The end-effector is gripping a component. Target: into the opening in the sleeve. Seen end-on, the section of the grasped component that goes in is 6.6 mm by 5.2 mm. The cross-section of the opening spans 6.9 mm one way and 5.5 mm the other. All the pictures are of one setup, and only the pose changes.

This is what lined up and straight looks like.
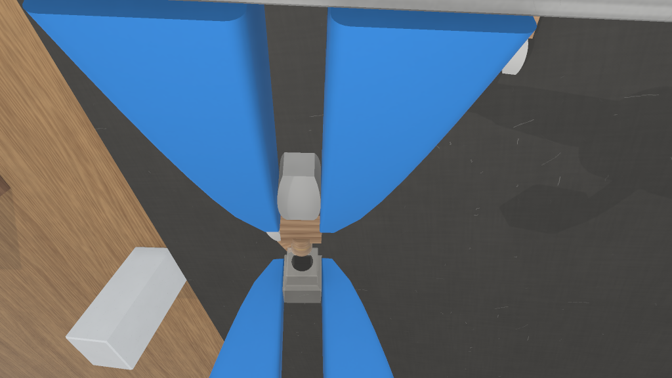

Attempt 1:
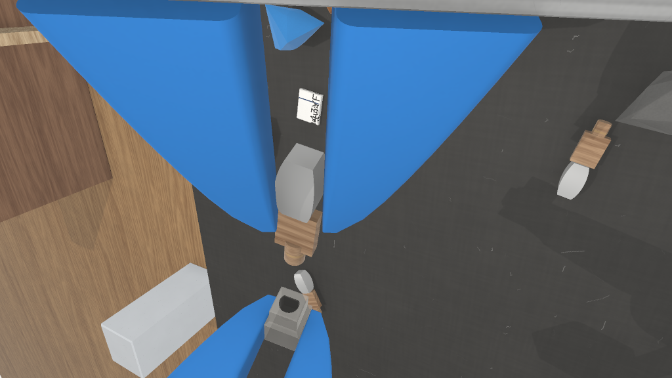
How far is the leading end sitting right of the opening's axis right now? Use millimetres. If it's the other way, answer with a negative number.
0.9
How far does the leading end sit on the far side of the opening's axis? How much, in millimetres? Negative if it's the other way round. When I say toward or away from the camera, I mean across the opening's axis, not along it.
2.5
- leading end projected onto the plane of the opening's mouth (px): (292, 296)

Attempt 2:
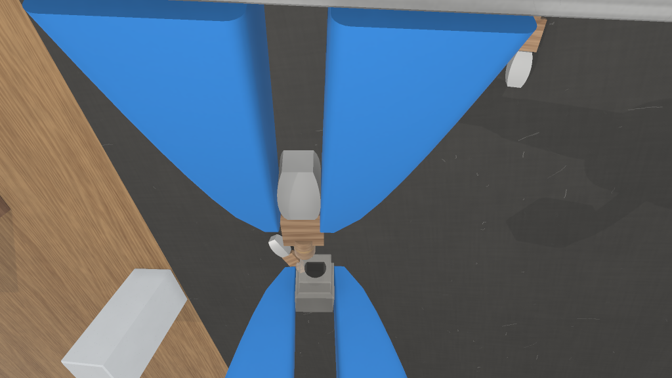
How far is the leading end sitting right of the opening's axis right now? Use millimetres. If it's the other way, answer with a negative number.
-3.4
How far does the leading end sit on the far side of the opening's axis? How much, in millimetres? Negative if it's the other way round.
0.8
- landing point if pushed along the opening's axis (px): (305, 265)

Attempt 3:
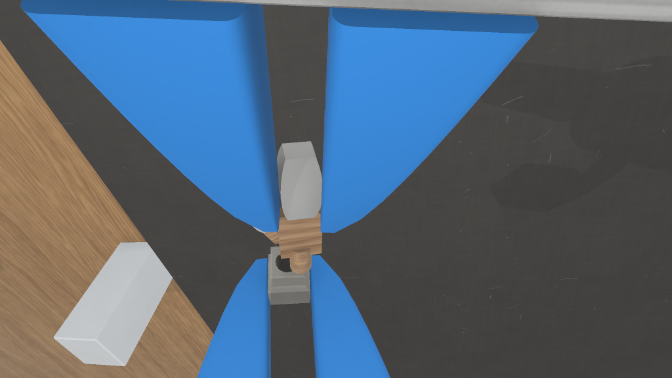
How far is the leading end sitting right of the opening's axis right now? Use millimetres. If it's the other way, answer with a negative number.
4.0
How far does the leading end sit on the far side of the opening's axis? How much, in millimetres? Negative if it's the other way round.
-2.3
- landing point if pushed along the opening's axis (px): (300, 266)

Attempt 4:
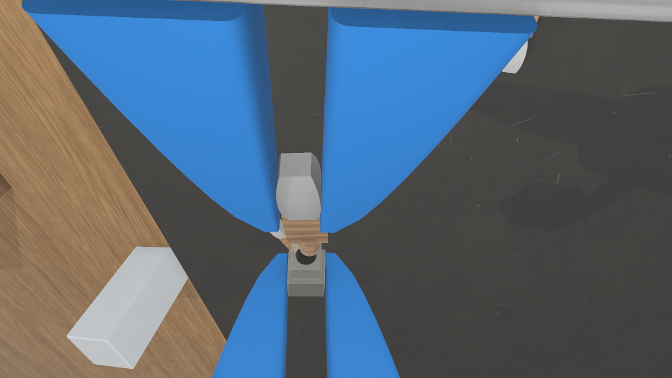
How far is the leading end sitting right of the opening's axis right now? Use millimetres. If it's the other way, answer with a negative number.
1.3
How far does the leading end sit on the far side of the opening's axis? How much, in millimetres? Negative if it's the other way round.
-3.0
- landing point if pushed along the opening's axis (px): (309, 262)

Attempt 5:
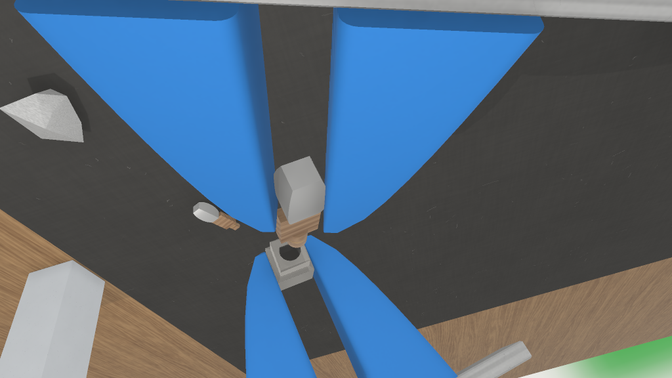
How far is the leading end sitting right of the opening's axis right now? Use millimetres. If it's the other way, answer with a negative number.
1.9
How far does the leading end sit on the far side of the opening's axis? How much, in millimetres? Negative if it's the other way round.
1.3
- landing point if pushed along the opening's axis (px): (295, 246)

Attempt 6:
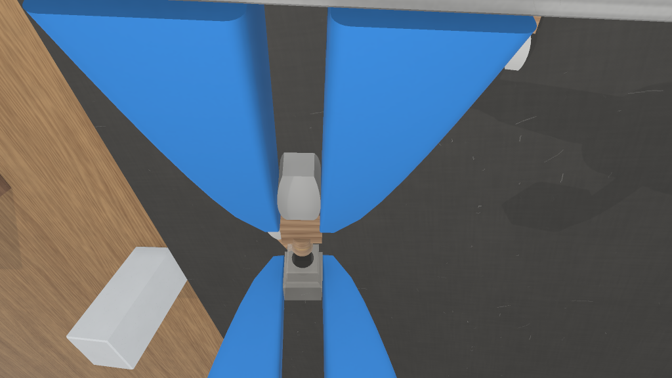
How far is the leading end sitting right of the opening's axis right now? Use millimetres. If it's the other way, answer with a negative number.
0.0
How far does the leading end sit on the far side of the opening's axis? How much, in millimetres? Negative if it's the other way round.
0.0
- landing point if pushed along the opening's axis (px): (302, 257)

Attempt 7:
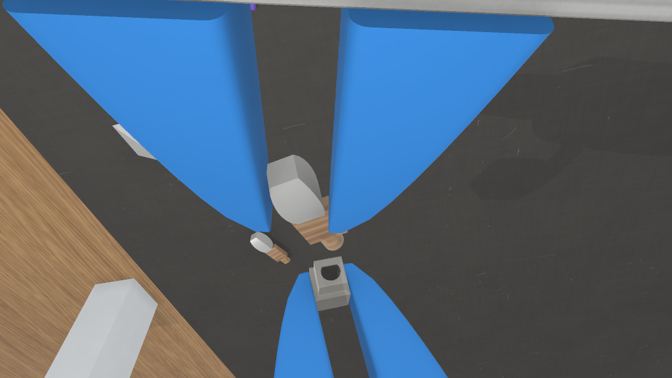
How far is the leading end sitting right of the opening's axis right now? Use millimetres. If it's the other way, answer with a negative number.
0.0
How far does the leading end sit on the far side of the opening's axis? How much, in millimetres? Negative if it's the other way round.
0.0
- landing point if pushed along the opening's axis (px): (330, 271)
